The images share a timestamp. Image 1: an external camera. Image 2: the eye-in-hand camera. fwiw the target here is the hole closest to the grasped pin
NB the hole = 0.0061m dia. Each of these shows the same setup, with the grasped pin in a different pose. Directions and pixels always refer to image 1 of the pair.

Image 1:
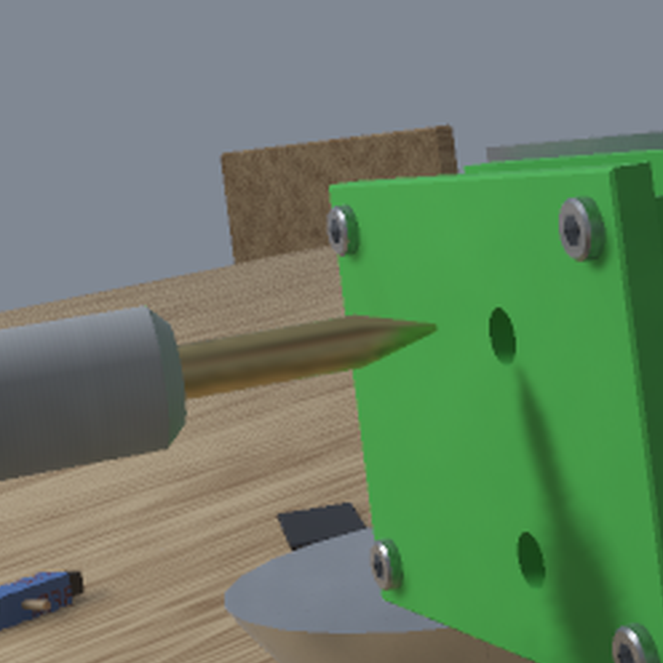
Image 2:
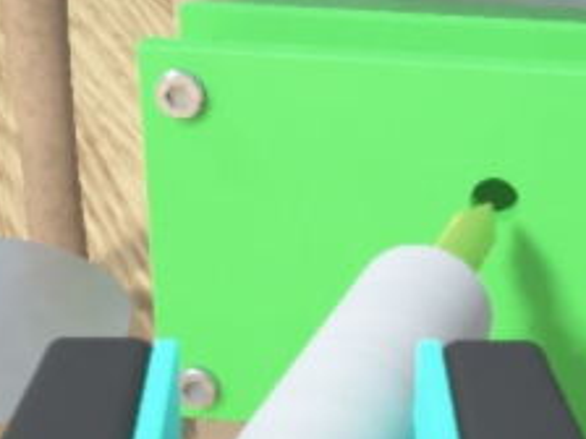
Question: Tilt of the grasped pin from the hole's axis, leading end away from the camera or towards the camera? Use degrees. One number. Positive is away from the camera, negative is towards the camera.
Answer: -9
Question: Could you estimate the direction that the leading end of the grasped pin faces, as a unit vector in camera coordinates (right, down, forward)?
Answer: [0.94, -0.14, 0.32]

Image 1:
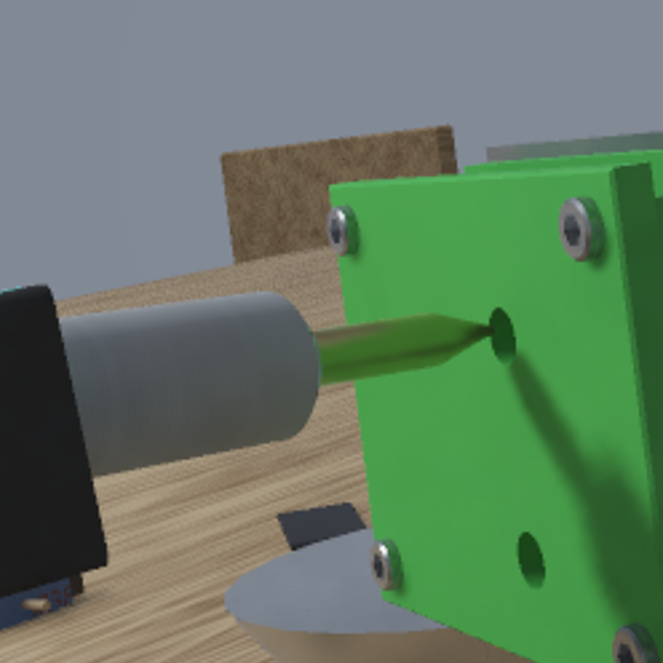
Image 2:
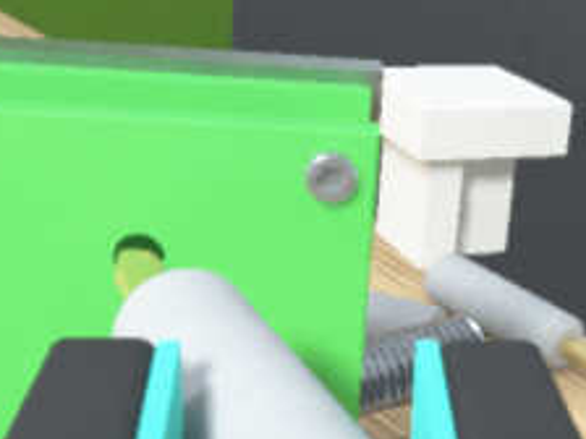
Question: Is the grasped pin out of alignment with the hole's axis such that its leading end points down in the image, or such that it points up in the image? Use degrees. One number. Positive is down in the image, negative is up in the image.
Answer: 1
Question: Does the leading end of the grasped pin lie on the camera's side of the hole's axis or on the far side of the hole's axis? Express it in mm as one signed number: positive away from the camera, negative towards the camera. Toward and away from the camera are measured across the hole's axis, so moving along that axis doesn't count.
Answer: 1.6
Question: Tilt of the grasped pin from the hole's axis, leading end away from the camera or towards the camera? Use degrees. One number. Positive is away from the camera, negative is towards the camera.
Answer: 18
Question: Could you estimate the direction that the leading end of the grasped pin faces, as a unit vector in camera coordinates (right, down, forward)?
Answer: [0.70, -0.05, 0.71]

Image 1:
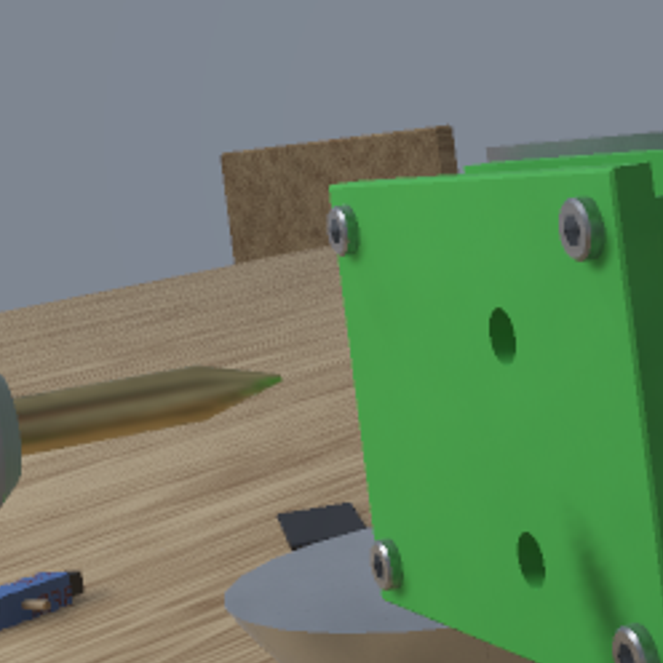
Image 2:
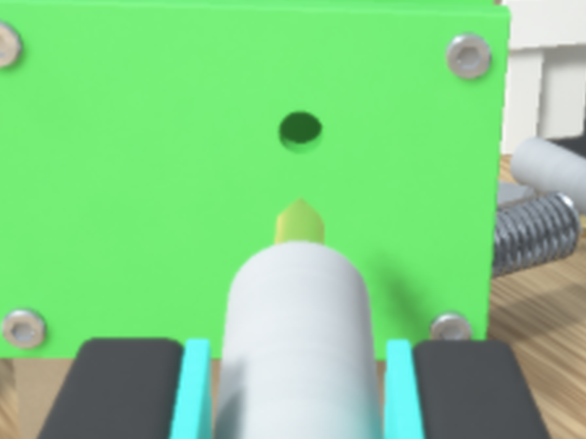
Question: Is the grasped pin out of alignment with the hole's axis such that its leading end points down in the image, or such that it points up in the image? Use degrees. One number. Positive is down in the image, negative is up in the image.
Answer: 0
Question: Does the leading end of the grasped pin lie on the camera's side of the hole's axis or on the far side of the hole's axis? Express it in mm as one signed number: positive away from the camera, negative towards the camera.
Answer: 0.0
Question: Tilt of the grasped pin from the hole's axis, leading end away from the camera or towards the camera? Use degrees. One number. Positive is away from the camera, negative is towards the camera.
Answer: 0
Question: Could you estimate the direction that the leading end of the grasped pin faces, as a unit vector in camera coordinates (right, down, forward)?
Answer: [0.88, -0.12, 0.46]
